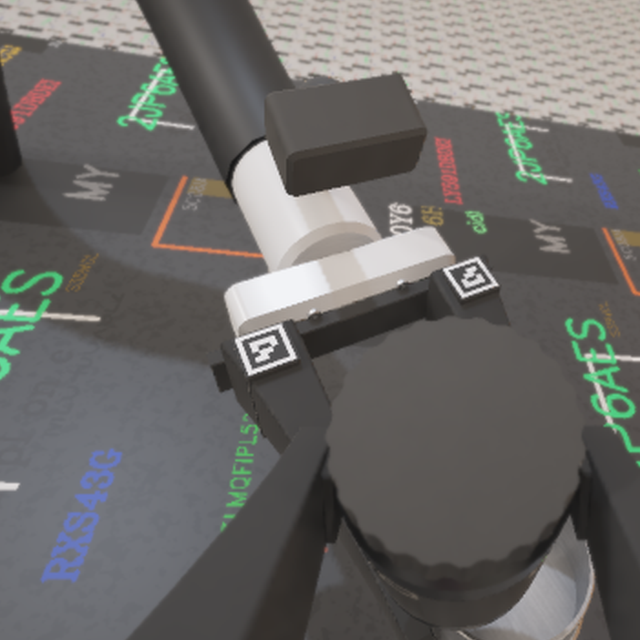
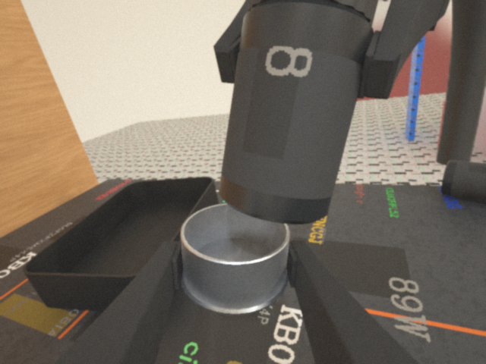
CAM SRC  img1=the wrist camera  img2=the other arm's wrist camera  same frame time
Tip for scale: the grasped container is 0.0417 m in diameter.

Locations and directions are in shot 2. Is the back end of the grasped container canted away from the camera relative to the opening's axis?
Yes

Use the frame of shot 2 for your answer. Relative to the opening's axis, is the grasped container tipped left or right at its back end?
Right

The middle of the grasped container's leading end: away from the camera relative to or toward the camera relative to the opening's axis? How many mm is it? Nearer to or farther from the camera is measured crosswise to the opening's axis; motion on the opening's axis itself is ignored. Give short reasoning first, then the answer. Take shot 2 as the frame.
Shot 2: leading end at (271, 203), opening at (235, 227)
Shot 1: leading end at (457, 537), opening at (510, 557)
Let g be the gap along the axis, d the offset away from shot 2's camera, and s the offset to the right in shot 2
s ≈ 14.2 mm
In shot 2 it looks 9.1 mm out along the axis: 0.84 g + 0.53 d - 0.04 s = 9.1
In shot 1 it looks 0.3 mm out along the axis: 0.39 g - 0.67 d - 0.63 s = 0.3
Solving: g = 14.8 mm, d = -5.2 mm
=> Toward, 5.2 mm
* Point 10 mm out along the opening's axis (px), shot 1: (514, 542)
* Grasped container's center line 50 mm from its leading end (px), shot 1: (456, 476)
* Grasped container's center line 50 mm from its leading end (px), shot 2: (298, 66)
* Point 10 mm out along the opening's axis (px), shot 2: (235, 206)
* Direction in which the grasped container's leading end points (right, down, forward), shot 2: [-0.16, 0.96, 0.24]
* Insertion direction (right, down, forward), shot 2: [-0.02, 0.92, 0.38]
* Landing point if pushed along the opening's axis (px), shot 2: (269, 236)
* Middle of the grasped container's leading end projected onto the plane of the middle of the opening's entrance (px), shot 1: (454, 560)
